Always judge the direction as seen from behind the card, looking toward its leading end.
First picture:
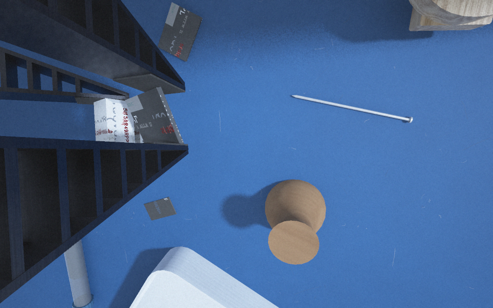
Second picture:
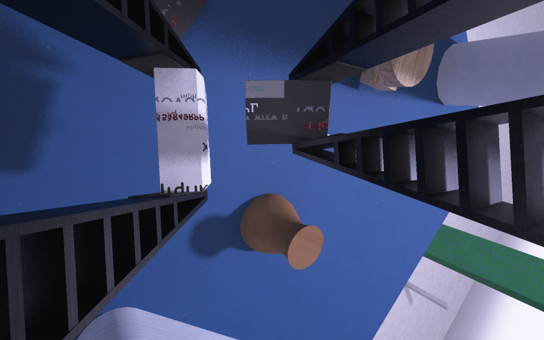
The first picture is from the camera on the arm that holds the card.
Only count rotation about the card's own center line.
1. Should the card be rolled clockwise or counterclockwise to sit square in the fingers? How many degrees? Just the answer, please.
clockwise, 23°
